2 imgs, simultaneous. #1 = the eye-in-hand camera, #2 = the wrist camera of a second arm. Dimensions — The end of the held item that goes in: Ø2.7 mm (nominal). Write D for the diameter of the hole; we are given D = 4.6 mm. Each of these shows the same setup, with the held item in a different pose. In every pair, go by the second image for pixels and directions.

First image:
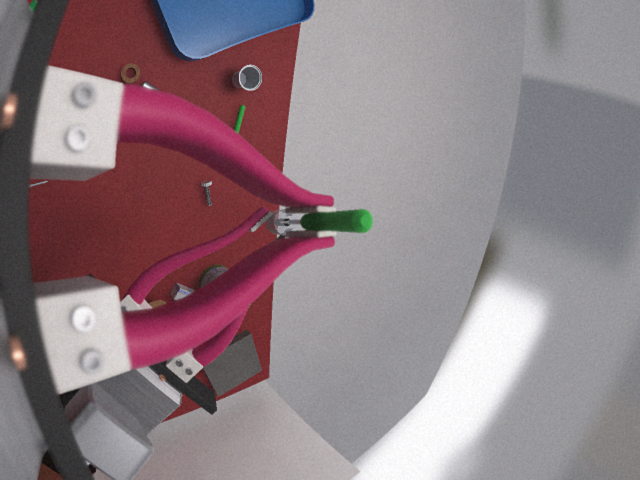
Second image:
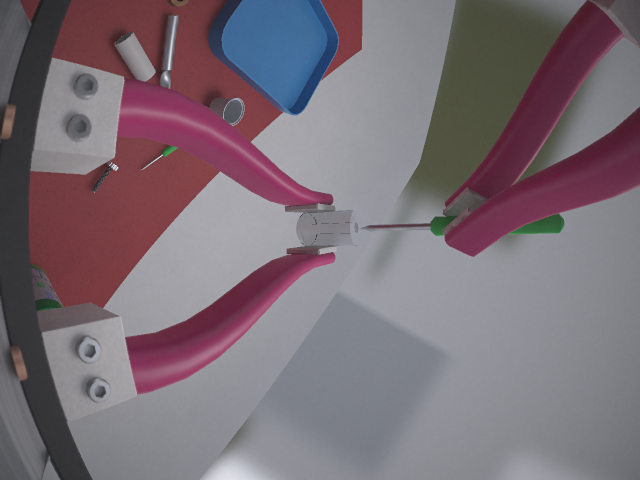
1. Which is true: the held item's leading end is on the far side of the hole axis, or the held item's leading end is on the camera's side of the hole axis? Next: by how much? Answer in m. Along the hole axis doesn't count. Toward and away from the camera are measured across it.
far side, 0.0005 m
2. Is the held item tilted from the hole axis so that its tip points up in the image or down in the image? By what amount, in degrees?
0 deg
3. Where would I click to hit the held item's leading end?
(360, 228)
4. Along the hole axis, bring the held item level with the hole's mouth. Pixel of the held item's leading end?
(356, 228)

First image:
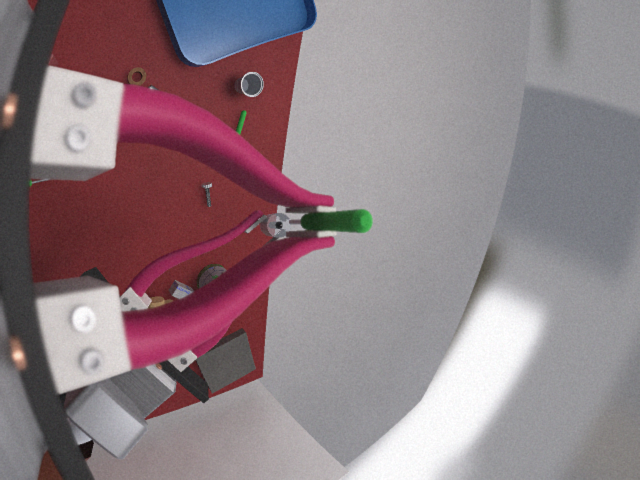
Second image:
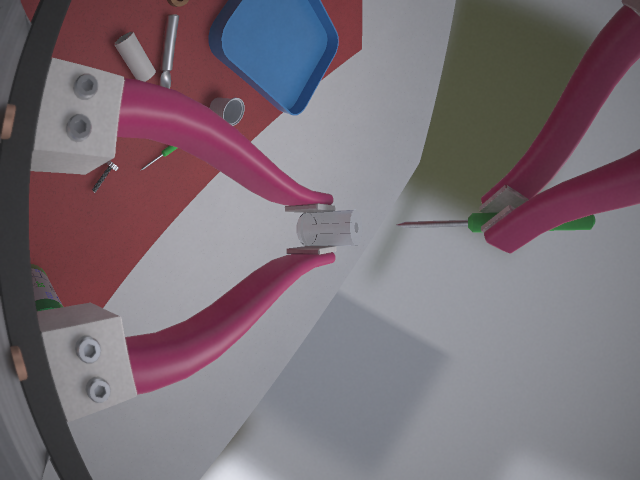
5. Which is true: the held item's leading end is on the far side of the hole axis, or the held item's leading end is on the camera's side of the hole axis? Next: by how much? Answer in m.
far side, 0.0023 m
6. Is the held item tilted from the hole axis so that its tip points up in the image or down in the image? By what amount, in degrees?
0 deg
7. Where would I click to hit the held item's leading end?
(396, 225)
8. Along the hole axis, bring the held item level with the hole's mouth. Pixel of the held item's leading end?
(358, 226)

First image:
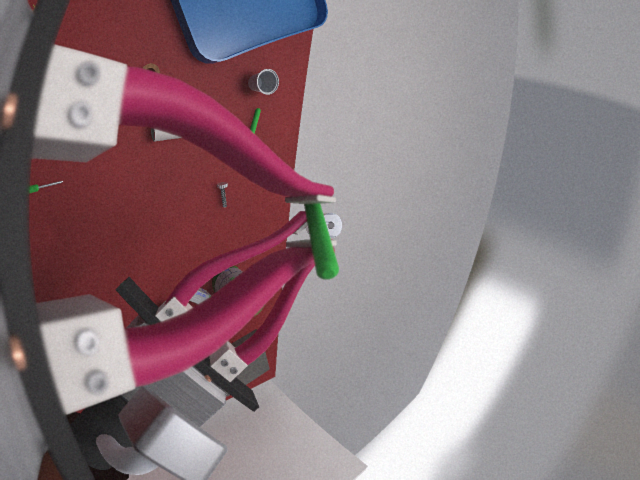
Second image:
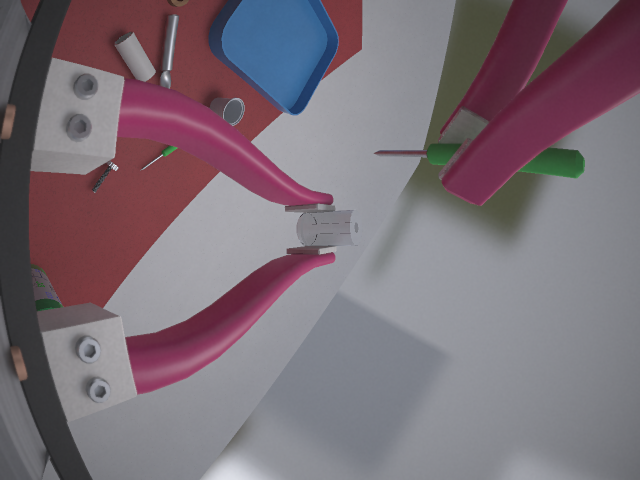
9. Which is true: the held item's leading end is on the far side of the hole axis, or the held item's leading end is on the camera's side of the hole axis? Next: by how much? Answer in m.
far side, 0.0058 m
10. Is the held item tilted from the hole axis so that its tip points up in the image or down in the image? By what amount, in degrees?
up, 8 deg
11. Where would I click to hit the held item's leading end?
(373, 153)
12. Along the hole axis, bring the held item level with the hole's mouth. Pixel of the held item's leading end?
(354, 155)

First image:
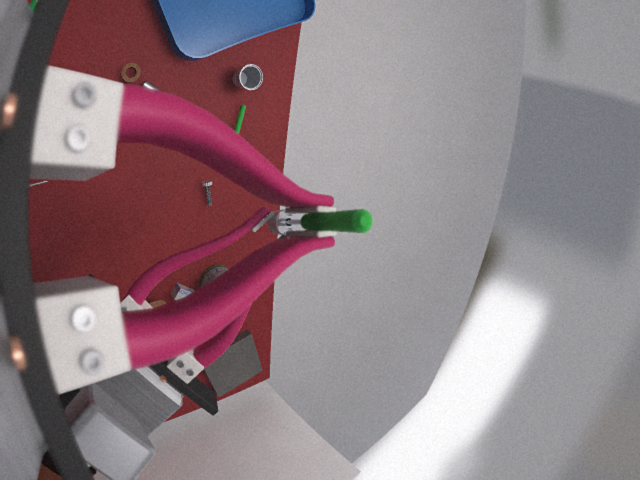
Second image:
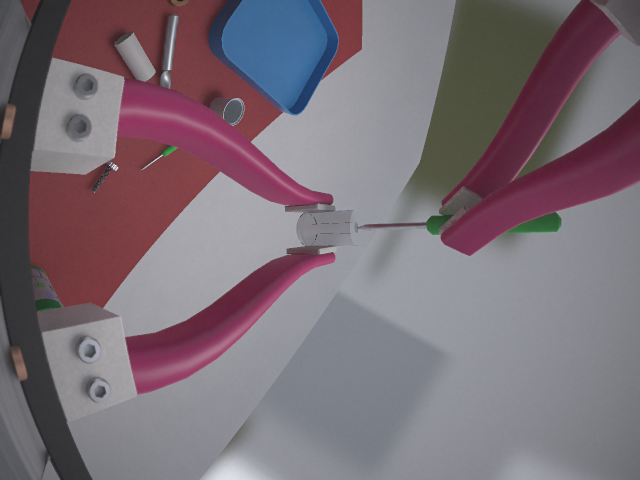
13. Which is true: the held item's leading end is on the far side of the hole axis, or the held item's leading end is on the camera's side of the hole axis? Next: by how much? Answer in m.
0.0000 m
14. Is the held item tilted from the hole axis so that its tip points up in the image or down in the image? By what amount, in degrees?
0 deg
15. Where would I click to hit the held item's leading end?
(357, 227)
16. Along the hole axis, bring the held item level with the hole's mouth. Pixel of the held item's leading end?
(356, 227)
